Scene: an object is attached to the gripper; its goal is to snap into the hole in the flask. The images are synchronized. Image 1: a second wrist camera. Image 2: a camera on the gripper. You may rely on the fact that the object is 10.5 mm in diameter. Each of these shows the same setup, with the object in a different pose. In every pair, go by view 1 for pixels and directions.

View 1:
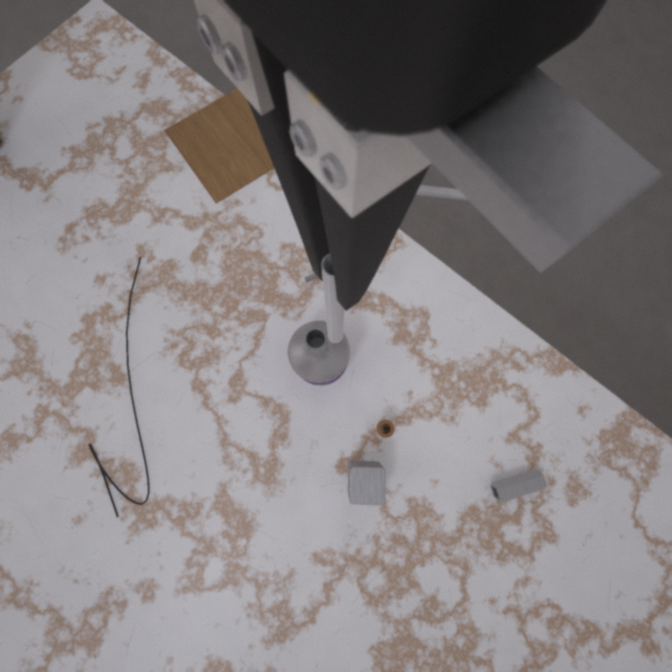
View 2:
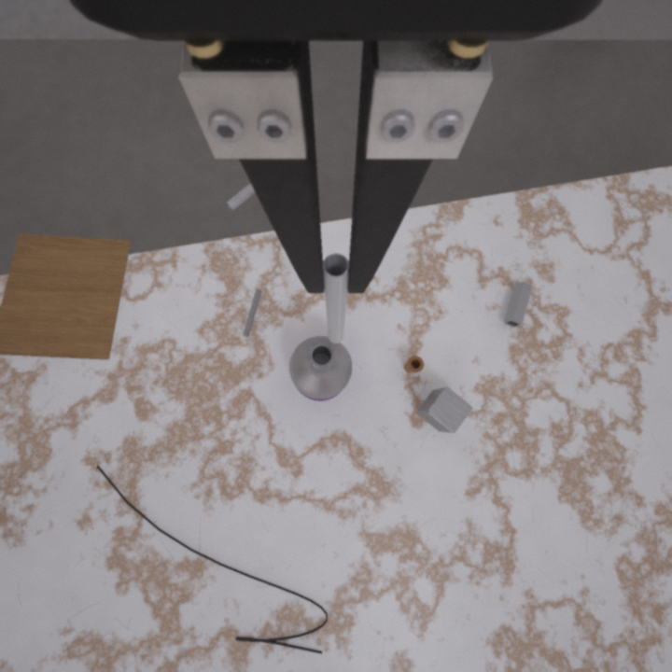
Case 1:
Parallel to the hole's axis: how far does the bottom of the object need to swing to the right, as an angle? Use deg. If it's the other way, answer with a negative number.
0

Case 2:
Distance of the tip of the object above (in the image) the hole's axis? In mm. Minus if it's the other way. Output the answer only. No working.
-0.8

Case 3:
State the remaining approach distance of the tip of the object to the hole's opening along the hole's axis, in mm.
Unclear from this far: probably 6 to 33 mm. A closer look would settle it.

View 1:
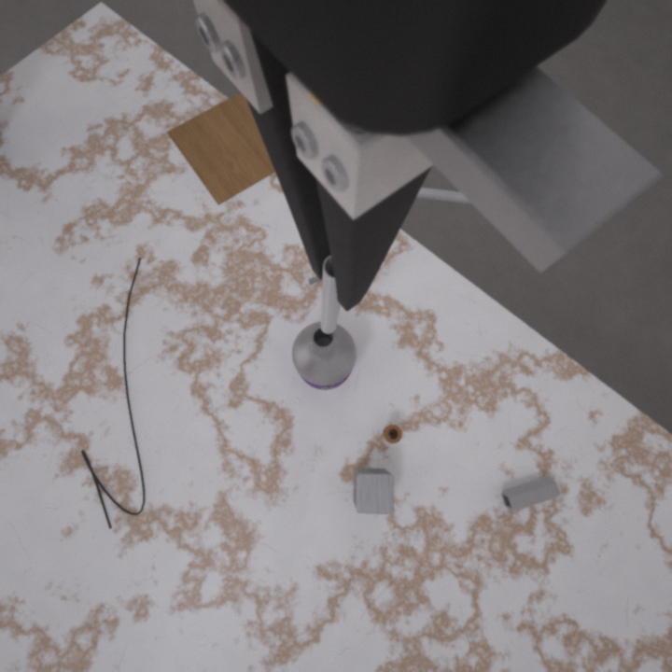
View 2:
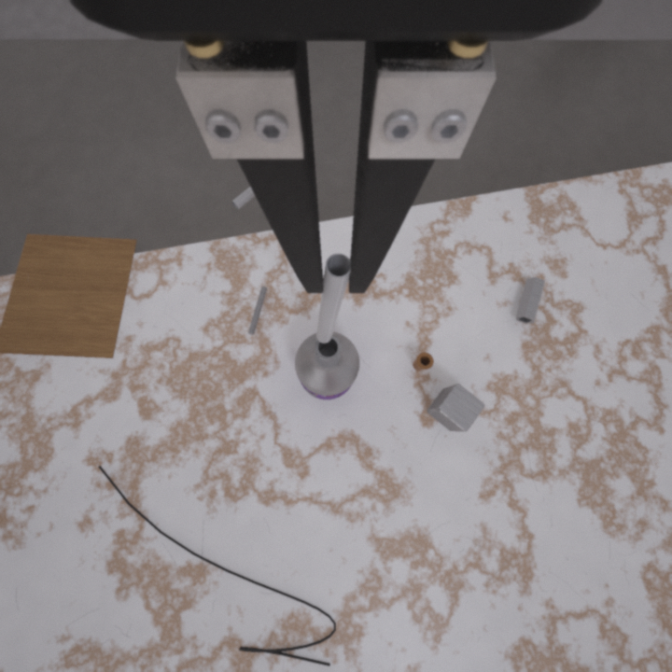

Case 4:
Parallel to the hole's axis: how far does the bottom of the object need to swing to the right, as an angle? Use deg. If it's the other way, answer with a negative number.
2

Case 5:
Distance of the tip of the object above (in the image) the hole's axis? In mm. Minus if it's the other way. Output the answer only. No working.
6.5

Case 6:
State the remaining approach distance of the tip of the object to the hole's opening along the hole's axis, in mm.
Unclear from this far: probably 0 to 23 mm. A closer look would settle it.

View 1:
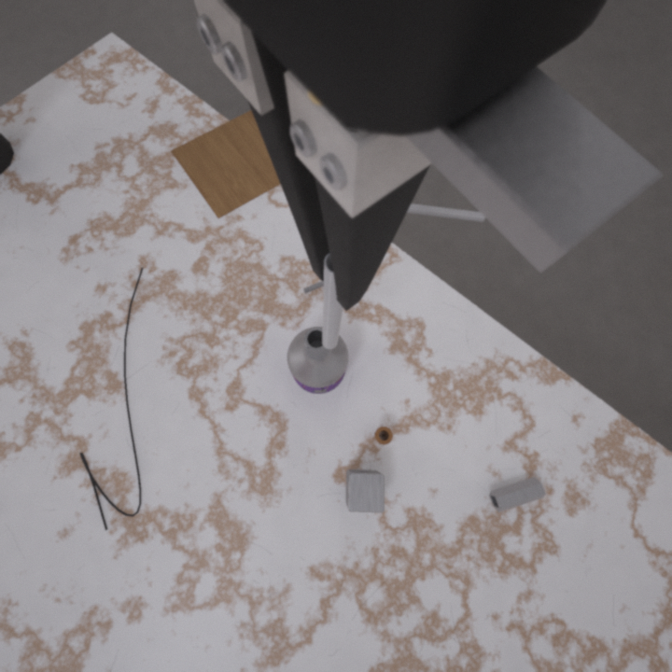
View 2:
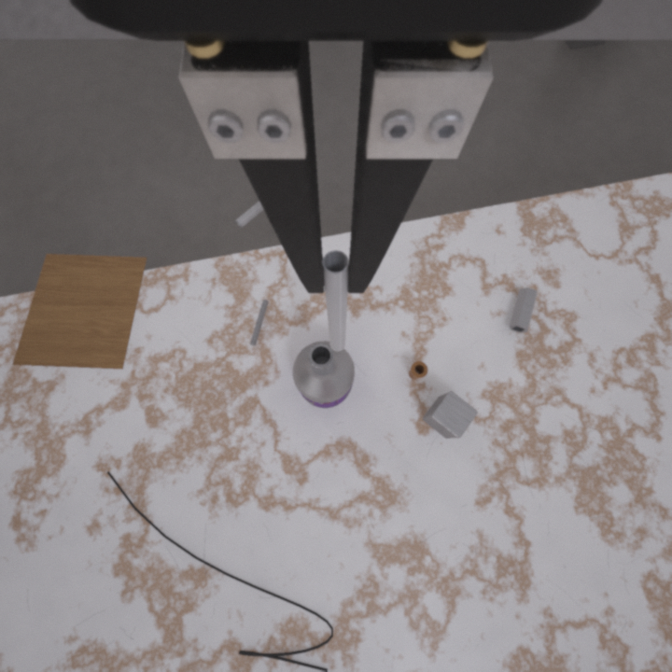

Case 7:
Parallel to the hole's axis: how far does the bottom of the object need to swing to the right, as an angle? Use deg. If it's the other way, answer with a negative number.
1

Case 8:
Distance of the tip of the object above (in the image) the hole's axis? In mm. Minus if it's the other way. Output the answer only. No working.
-7.9

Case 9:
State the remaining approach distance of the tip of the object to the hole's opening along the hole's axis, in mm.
Unclear from this far: probably 12 to 40 mm. A closer look would settle it.
